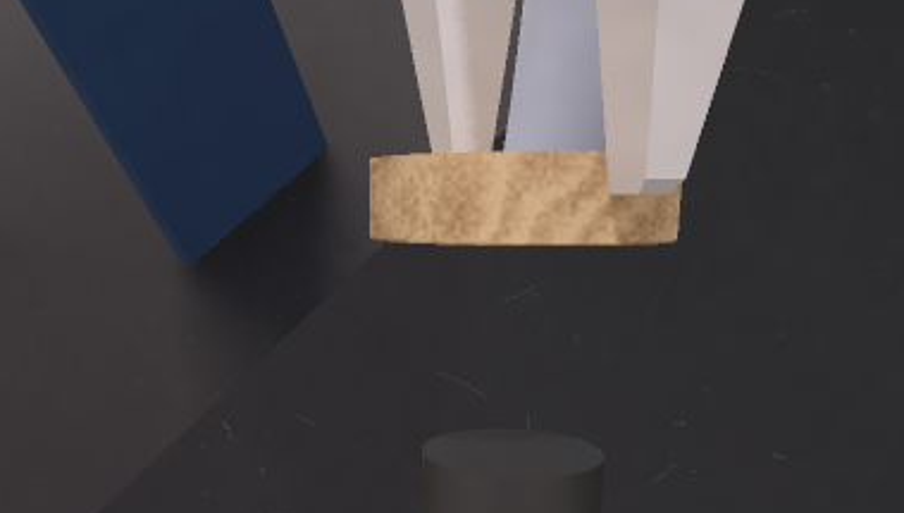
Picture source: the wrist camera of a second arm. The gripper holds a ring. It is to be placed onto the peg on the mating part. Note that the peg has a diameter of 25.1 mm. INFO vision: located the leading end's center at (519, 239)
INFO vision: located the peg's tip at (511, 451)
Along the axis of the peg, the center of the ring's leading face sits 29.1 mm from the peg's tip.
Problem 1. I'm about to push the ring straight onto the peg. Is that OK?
Yes. It's lined up and straight, so push it straight on.
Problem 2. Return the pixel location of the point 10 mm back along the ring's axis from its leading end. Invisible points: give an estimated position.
(522, 161)
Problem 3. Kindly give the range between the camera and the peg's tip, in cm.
12.3 cm
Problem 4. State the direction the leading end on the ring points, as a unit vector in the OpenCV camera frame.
[0.00, 0.98, 0.22]
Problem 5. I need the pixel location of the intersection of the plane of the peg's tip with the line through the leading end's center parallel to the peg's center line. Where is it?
(511, 451)
